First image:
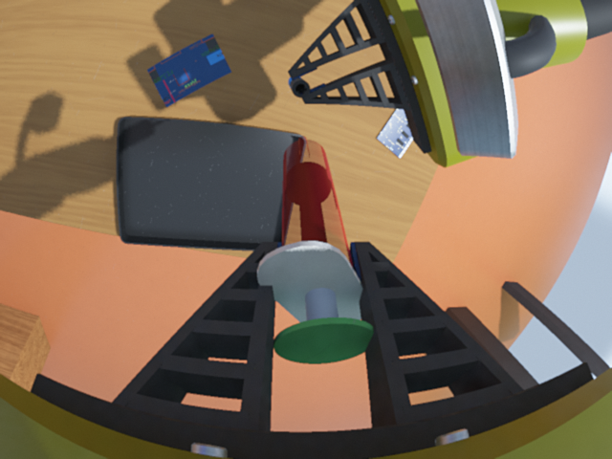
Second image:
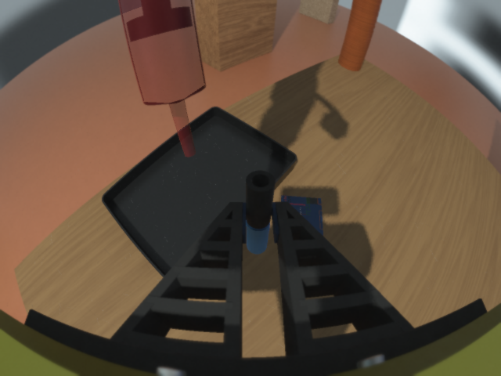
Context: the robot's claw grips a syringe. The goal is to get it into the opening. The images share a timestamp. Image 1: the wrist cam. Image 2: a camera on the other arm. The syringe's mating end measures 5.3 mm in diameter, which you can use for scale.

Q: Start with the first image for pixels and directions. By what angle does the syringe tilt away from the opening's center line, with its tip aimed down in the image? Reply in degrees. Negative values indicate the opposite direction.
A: -7
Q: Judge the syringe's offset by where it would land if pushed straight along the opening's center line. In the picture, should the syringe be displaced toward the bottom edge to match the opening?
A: No
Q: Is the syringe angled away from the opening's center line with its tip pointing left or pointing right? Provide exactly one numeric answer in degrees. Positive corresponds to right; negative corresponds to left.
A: 3
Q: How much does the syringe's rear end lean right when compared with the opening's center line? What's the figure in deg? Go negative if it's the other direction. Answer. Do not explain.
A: -3
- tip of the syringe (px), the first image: (302, 139)
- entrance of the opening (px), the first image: (301, 89)
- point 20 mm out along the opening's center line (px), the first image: (305, 93)
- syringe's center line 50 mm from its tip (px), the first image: (308, 189)
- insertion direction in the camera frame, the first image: [-0.11, -0.58, 0.81]
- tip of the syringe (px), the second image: (190, 153)
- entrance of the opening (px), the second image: (260, 180)
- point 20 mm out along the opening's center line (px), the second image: (263, 128)
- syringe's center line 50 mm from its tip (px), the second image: (157, 12)
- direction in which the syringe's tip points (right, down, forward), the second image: [0.09, 0.74, 0.66]
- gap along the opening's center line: 2 mm
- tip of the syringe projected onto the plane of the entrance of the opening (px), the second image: (191, 158)
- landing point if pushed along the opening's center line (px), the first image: (302, 137)
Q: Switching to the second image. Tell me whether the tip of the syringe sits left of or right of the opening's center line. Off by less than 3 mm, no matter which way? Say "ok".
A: left
